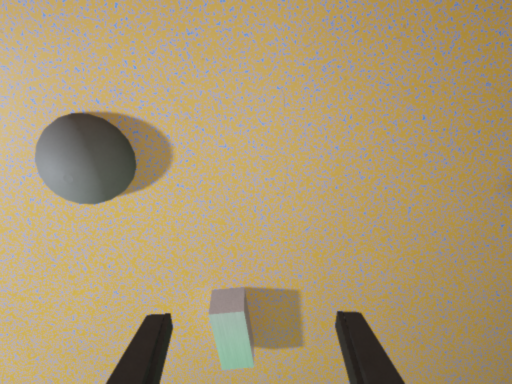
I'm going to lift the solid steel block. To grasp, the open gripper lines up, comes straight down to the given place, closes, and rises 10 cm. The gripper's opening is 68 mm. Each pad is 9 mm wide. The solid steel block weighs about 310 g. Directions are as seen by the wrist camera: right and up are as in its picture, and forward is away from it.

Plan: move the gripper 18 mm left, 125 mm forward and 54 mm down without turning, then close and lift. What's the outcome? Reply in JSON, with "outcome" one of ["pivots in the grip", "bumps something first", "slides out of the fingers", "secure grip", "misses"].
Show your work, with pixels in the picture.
Open fingertips: (188, 330) and (276, 329)
Their height above the table: 16 mm
Way in: clear.
The fingers overlap it by 8 mm from their tips.
Width at the pads: 26 mm
Once gripped, the pads press on it about 5° from head-on.
Weight: about 310 g
Center of mass: (233, 329), 4 mm horizontally from the middle of where it's gripped
The pads can hold that.
Answer: {"outcome": "secure grip"}
